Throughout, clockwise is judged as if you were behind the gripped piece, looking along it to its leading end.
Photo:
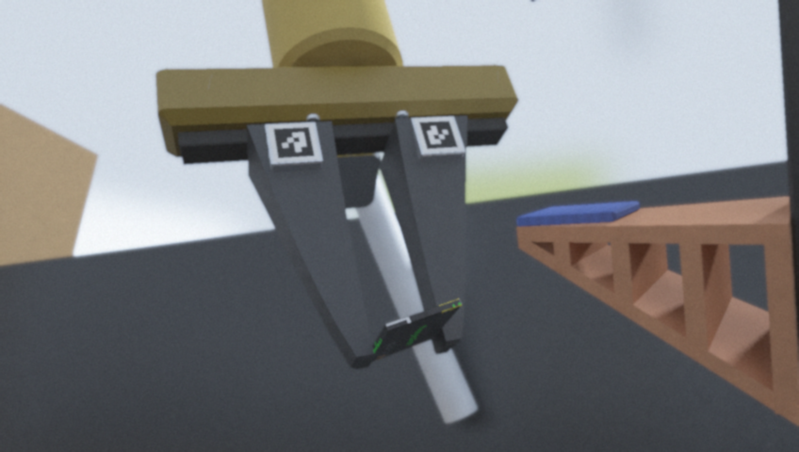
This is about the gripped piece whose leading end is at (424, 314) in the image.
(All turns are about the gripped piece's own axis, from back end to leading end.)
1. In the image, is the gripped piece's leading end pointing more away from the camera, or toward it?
toward

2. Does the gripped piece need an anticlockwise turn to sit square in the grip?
yes
